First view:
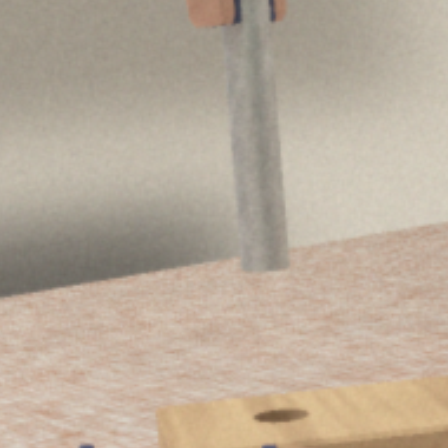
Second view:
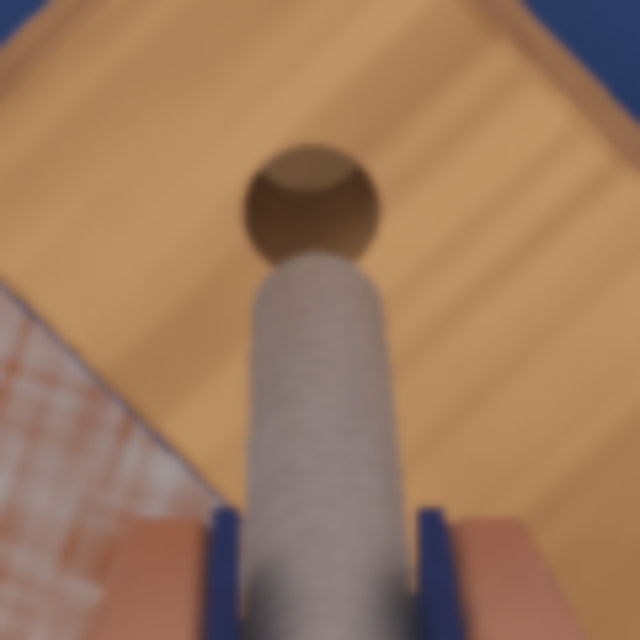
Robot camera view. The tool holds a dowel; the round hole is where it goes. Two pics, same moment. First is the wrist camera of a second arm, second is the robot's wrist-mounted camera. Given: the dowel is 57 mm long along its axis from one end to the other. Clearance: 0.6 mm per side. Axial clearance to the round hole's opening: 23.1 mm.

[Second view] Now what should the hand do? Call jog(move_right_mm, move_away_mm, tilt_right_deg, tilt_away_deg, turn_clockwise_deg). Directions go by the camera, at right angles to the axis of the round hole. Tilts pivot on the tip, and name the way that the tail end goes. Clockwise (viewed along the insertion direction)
jog(0.0, 0.4, 0, -1, 0)
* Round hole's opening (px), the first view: (281, 415)
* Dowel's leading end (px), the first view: (265, 268)
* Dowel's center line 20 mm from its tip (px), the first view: (255, 139)
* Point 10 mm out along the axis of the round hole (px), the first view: (275, 352)
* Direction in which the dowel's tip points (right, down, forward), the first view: [0.08, 0.99, 0.07]
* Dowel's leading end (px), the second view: (317, 318)
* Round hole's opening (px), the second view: (311, 211)
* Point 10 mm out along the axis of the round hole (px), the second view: (314, 257)
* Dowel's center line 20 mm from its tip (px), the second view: (322, 452)
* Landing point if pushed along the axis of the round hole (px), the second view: (311, 204)
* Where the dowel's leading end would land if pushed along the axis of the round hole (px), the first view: (279, 415)
